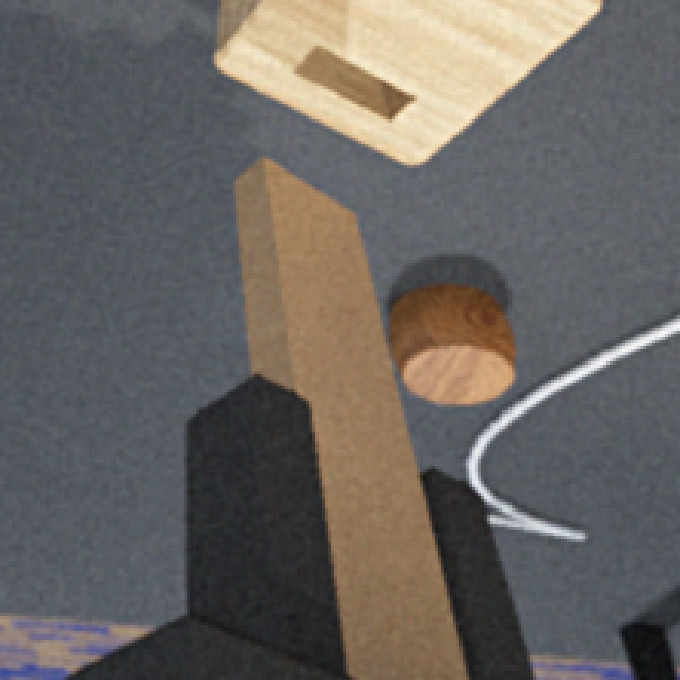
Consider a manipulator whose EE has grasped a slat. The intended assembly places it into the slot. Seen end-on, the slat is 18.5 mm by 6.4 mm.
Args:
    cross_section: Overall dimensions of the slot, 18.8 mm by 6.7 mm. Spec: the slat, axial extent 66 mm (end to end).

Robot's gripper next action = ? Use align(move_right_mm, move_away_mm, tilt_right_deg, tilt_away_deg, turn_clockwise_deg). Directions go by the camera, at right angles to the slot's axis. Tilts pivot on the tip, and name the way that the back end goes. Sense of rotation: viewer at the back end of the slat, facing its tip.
align(10.1, -7.3, -6, 2, -9)
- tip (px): (295, 197)
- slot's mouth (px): (354, 84)
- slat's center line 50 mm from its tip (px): (358, 574)
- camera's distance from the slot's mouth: 14.0 cm

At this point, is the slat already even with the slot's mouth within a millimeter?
no
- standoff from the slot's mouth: 15.8 mm
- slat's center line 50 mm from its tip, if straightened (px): (308, 583)
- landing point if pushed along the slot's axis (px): (292, 121)
